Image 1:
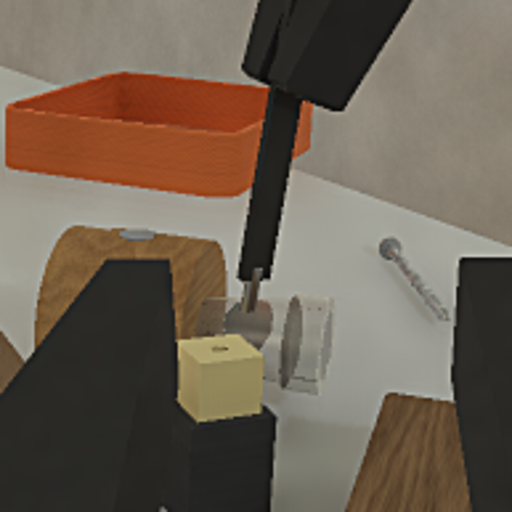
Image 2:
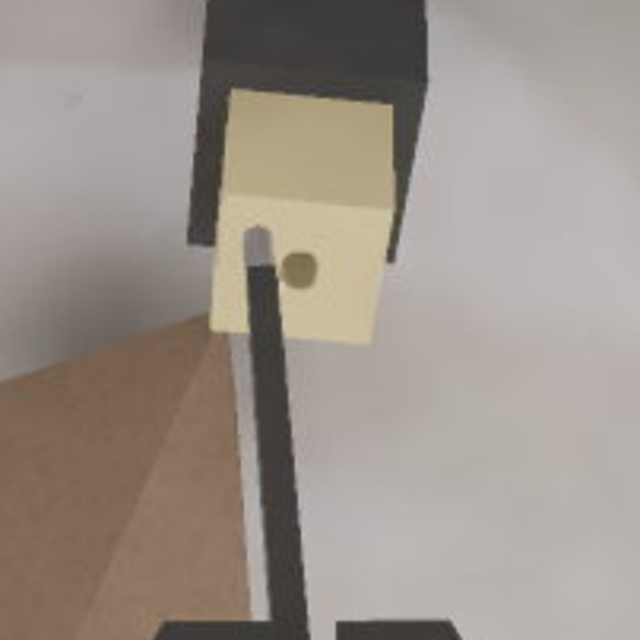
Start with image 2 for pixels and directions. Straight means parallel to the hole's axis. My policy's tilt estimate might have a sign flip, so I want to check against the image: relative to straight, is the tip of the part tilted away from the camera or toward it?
The tip is tilted away from the camera.

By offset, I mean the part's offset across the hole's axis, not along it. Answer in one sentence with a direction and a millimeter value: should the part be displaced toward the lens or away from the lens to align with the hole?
It should be displaced 8 mm away from the lens.

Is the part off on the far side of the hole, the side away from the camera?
No

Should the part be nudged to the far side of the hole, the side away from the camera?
Yes

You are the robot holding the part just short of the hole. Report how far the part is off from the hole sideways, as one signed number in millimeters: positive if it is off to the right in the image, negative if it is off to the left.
-3 mm

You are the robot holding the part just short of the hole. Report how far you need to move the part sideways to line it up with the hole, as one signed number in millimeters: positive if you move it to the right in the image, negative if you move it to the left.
+3 mm

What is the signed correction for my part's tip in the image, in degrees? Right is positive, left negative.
4.7°
